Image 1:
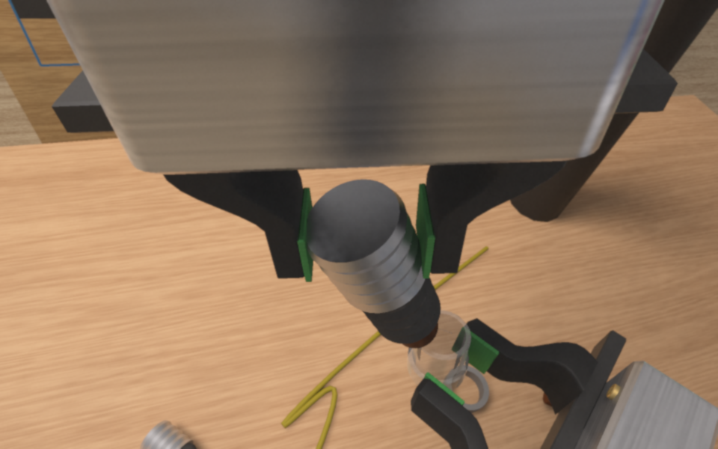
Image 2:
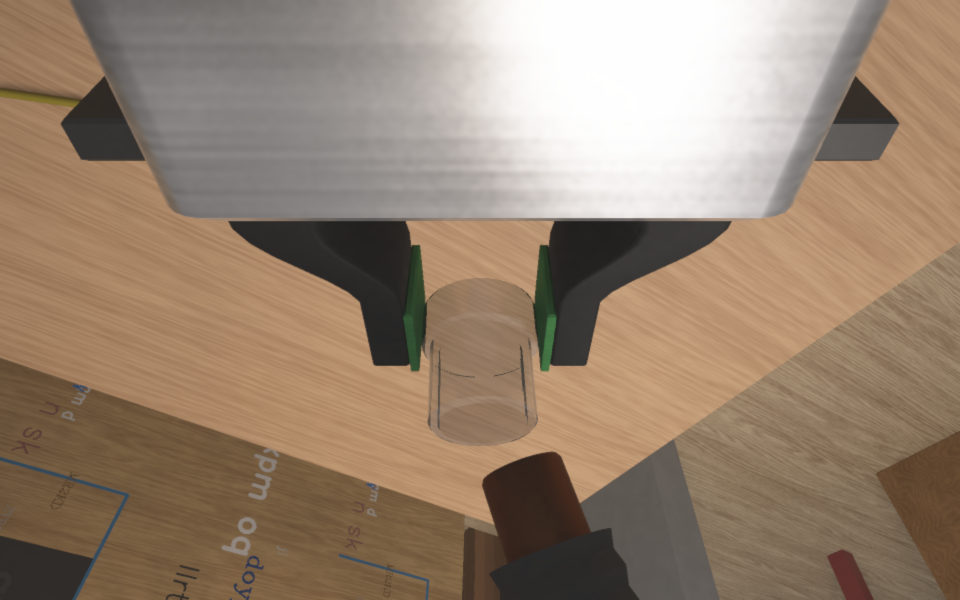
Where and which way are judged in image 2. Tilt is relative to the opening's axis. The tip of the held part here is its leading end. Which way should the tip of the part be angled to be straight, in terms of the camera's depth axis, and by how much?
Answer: Away from the camera, 9°

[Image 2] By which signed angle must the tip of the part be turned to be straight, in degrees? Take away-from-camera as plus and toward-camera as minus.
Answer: +9°

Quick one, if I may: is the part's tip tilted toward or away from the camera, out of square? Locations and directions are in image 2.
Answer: Toward

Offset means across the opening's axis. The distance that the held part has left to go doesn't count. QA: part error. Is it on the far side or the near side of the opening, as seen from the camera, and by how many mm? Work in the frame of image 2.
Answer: Far side, 6.9 mm

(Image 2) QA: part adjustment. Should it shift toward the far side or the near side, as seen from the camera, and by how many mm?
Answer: Near side, 6.9 mm

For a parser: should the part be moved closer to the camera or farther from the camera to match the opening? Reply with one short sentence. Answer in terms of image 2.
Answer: It should be moved closer to the camera.

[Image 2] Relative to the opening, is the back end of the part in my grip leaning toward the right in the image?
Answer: Yes

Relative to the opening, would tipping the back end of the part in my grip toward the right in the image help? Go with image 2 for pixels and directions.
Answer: No

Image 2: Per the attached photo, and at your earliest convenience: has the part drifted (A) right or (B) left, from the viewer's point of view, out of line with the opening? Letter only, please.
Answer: A
